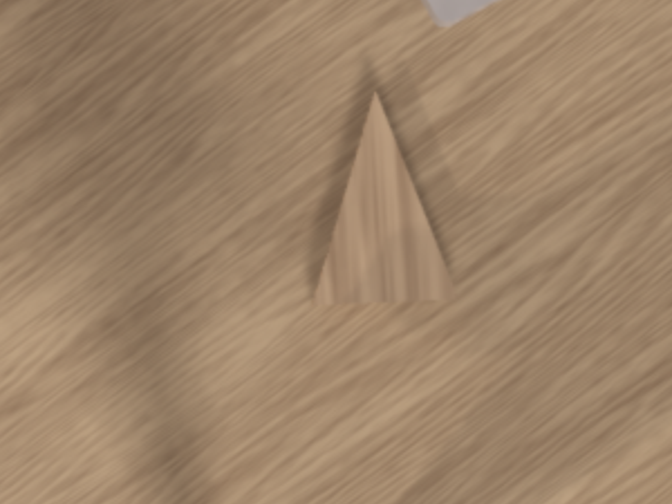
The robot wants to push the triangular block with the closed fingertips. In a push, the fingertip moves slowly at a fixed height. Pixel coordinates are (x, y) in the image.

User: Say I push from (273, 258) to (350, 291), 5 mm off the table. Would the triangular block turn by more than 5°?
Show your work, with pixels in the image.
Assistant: In the image, it goes mostly right.
The center of mass is at (381, 231).
The push's line passes below the center of mass.
Pushing right, below the center of mass, turns it counterclockwise.
Answer: Yes
